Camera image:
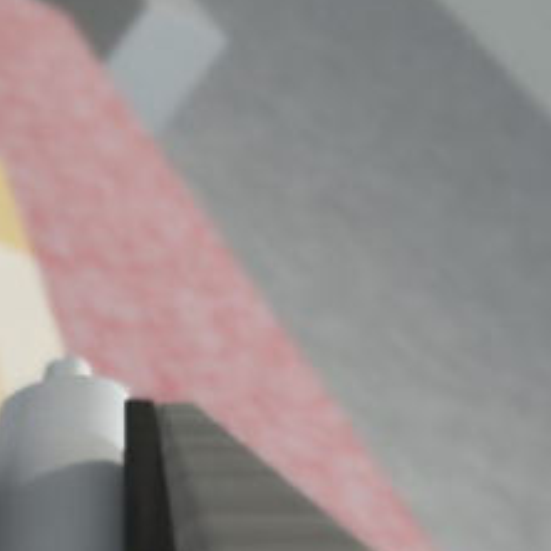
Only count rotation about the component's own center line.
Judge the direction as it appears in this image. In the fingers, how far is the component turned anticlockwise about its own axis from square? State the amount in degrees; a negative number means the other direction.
11
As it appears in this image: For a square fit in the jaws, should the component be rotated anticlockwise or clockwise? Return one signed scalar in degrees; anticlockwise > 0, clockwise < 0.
-11
